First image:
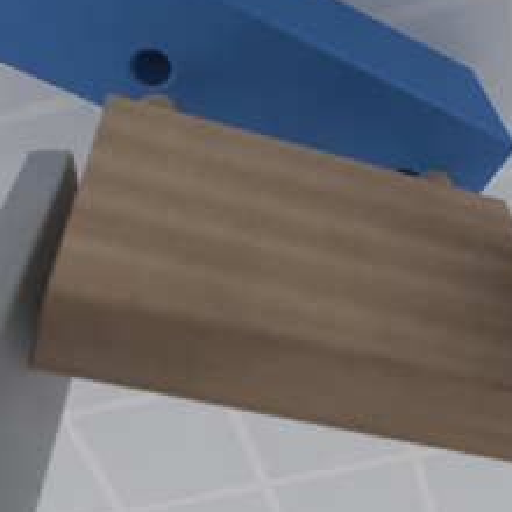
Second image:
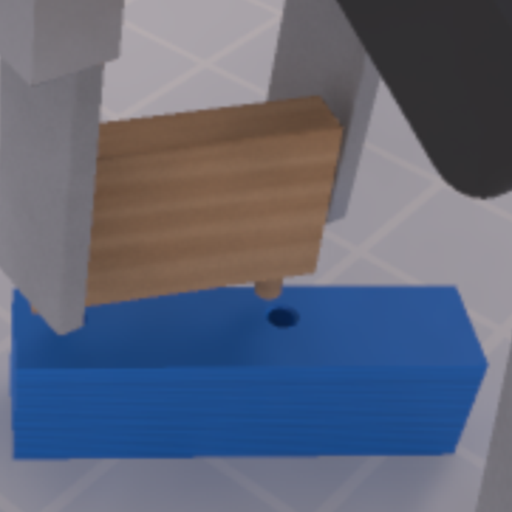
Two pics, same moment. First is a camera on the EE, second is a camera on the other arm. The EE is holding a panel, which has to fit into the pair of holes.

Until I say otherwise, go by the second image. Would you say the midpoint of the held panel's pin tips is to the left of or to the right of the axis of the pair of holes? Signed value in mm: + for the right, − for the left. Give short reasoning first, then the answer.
Leading end at (165,307), pair of holes at (176,316)
Gap along the axis ≈ 2.9 mm
Pushed straight in, it lands at (163,317)
Its miss has a component of 12.6 px to the left
Scale that way ≈ 4.69 px/mm
Offset = 12.6 / 4.69 = 2.7 mm
Answer: -2.7

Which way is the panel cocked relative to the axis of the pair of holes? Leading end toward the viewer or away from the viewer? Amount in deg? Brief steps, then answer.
Leading end at (165,307)
30 mm back along its center line: (175,196)
If it were straight, that would be at (180,199)
The difference has a component of 1.7 px away from the viewer
At about 3.15 px/mm, that's 1.7 / 3.15 = 0.5 mm
Its rear end leans asin(0.5 / 30) = 1° that way, so its leading end points toward the viewer
Answer: toward, 1°

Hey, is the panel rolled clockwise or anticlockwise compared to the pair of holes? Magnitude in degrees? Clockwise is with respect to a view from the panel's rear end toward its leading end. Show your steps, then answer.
Across its leading end, its midline runs from (48,324) to (279,290)
Matched to the pair of holes, that would run from (45,310) to (284,304)
So it's rolled about 10° anticlockwise
Answer: anticlockwise, 10°

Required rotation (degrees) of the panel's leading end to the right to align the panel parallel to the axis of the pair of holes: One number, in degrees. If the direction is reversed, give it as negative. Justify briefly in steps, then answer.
Leading end at (165,307)
30 mm back along its center line: (175,196)
If it were straight, that would be at (180,199)
The difference has a component of 5.0 px to the left
At about 5.09 px/mm, that's 5.0 / 5.09 = 1.0 mm
Its rear end leans asin(1.0 / 30) = 2° that way, so its leading end points to the right
Answer: -2

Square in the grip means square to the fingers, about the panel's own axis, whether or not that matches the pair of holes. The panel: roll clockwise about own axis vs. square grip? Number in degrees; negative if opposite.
19
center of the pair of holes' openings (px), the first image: (283,130)
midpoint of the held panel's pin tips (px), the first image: (299,147)
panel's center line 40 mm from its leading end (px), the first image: (321,343)
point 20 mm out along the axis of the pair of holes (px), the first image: (287,204)
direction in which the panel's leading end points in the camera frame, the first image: [-0.04, -0.51, 0.86]
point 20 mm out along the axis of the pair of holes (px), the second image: (186,247)
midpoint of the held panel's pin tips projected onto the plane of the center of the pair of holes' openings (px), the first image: (298,137)

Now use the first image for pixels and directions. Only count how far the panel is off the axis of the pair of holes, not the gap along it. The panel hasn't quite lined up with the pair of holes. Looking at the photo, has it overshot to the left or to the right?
It has overshot to the right.

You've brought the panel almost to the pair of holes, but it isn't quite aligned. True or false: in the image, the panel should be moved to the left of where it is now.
True
